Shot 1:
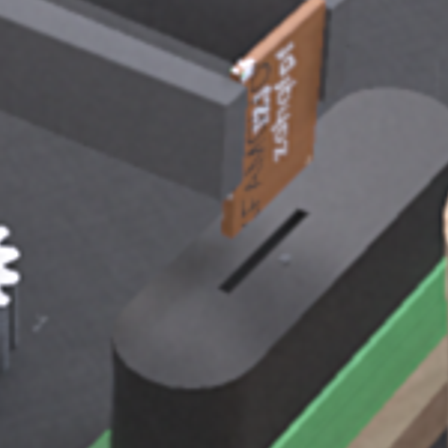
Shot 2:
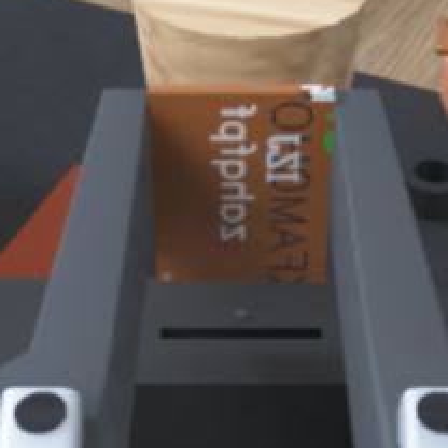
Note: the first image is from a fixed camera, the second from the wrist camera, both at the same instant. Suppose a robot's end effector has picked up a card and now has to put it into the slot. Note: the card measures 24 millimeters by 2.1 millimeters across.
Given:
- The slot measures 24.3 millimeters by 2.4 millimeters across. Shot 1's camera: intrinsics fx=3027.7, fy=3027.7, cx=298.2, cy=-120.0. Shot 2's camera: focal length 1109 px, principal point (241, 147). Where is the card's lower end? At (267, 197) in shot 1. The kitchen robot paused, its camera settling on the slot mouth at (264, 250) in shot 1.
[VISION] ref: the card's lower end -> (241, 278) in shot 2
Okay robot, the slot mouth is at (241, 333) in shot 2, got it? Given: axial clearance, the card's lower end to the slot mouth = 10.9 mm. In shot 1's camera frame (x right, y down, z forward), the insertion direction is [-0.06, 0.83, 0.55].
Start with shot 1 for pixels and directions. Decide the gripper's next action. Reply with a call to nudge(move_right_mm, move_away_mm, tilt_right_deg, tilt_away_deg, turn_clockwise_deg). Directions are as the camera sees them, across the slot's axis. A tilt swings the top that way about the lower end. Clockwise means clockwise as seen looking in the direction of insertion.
nudge(0.0, 0.0, 0, 0, 0)
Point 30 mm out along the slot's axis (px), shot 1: (274, 101)
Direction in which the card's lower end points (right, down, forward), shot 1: [-0.06, 0.83, 0.55]
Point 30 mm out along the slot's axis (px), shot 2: (241, 169)
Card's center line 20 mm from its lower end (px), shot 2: (241, 164)
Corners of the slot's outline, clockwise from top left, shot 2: (160, 327), (321, 327), (322, 339), (159, 338)
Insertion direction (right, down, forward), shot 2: [0.00, 0.83, 0.55]
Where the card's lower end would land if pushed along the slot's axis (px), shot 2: (241, 333)
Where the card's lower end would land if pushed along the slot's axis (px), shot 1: (264, 250)
